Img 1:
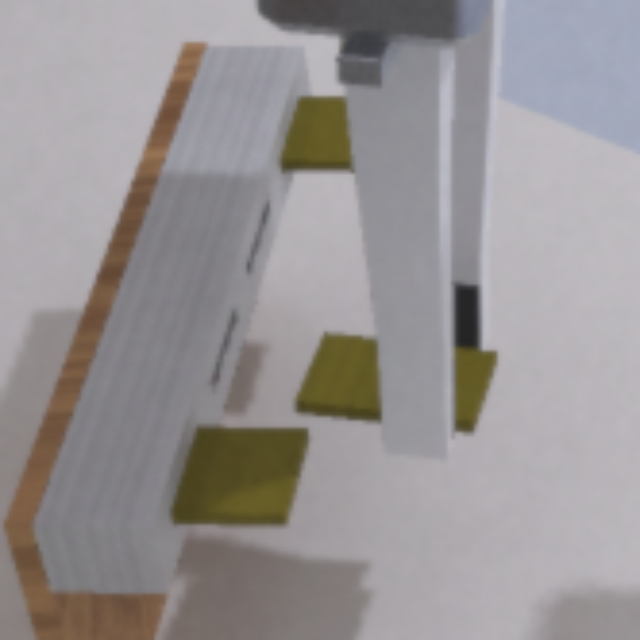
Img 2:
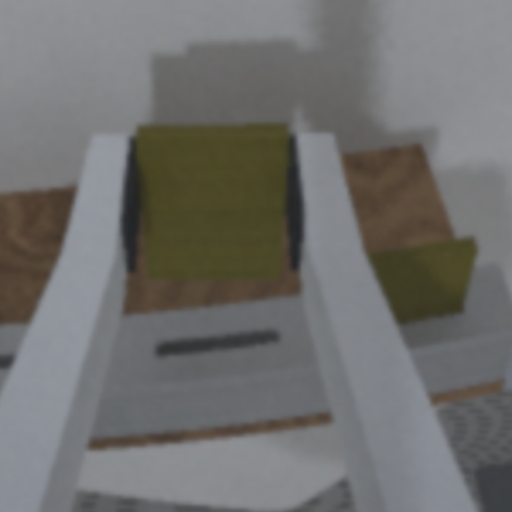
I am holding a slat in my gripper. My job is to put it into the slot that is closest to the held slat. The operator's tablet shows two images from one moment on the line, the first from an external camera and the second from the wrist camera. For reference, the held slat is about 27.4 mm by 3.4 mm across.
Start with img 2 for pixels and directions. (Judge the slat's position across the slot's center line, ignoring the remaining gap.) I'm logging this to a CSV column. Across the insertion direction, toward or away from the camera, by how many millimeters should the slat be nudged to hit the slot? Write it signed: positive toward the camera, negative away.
5.4
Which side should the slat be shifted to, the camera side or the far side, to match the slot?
The camera side, 5.4 mm.
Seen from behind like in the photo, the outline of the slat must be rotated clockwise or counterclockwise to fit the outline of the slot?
counterclockwise
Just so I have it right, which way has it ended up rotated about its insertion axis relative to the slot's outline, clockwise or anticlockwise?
Clockwise
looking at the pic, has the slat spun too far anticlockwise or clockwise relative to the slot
clockwise
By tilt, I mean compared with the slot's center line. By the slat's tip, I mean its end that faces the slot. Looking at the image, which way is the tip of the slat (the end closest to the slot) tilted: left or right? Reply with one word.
left
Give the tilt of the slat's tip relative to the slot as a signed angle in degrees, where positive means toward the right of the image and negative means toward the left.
-4°
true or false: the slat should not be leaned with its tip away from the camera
false
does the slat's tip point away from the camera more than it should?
no
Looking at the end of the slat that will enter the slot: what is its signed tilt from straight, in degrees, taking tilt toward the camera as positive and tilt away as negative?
4°
